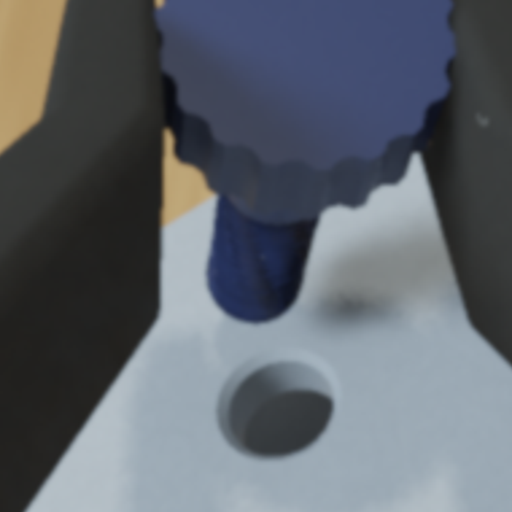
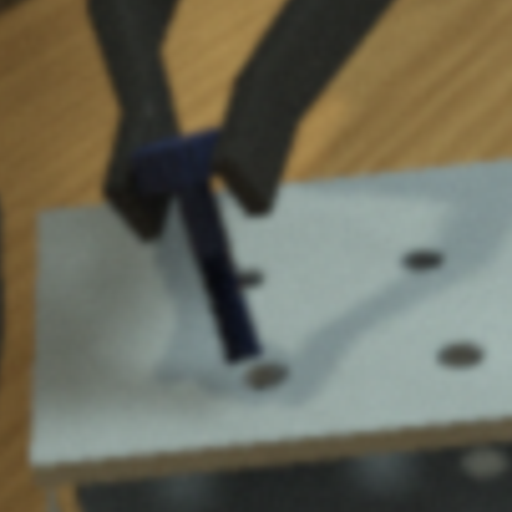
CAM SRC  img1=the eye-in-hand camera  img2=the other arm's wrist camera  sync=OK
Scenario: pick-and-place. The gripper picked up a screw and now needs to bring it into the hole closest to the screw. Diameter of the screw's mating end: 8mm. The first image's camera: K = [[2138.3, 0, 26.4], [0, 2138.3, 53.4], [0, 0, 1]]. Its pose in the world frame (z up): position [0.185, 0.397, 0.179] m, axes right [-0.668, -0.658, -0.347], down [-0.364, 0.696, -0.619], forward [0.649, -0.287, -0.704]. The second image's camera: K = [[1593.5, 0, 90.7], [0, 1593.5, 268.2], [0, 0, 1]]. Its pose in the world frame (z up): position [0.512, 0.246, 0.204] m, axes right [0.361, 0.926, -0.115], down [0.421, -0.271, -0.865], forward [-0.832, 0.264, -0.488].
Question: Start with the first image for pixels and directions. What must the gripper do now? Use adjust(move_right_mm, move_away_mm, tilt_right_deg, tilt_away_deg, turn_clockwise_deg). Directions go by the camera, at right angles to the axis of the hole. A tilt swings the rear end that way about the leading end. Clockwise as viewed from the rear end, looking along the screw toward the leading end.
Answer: adjust(-2.8, -6.3, -13, 20, 0)
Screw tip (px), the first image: (253, 280)
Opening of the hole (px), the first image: (278, 403)
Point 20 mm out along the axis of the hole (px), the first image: (208, 269)
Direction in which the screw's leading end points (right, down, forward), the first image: [0.02, 0.46, 0.89]
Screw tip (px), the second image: (244, 358)
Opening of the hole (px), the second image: (261, 374)
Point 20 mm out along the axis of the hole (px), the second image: (255, 286)
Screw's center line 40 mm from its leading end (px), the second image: (183, 156)
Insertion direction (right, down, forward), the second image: [0.11, 0.87, 0.49]
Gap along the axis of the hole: 8 mm
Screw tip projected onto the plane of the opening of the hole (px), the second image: (247, 392)
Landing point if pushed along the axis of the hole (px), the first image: (279, 332)

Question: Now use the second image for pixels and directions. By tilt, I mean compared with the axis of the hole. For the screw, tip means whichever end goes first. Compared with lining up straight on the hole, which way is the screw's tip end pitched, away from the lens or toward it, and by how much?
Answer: Toward the lens, 21°
